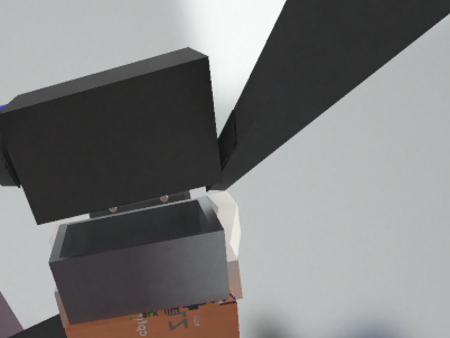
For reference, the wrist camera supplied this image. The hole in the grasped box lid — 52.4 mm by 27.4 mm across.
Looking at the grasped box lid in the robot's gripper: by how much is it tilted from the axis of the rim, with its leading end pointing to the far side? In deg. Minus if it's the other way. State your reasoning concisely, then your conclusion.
If it were straight, the grasped box lid would be seen about 70° from end-on
It's seen about 69° from end-on
Its rear end leans 70 - 69 = 1° to the near side, so its leading end points to the far side
Answer: 1
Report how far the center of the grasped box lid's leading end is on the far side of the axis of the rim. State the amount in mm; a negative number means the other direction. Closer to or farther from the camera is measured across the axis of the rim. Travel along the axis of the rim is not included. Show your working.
Leading end at (125, 185), rim at (132, 227)
Gap along the axis ≈ 10.5 mm
Pushed straight on, it lands at (131, 215)
Its miss has a component of 11.6 px to the far side
Scale that way ≈ 1.3 px/mm
Offset = 11.6 / 1.3 = 8.9 mm
Answer: 8.9
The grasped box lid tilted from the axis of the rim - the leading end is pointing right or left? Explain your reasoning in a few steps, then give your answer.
Leading end at (125, 185)
30 mm back along its center line: (101, 87)
If it were straight, that would be at (104, 86)
The difference has a component of 3.7 px left
At about 3.58 px/mm, that's 3.7 / 3.58 = 1.0 mm
Its rear end leans asin(1.0 / 30) = 2° that way, so its leading end points right
Answer: Right
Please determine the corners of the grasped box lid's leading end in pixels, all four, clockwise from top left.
(50, 188), (201, 151), (222, 182), (37, 225)
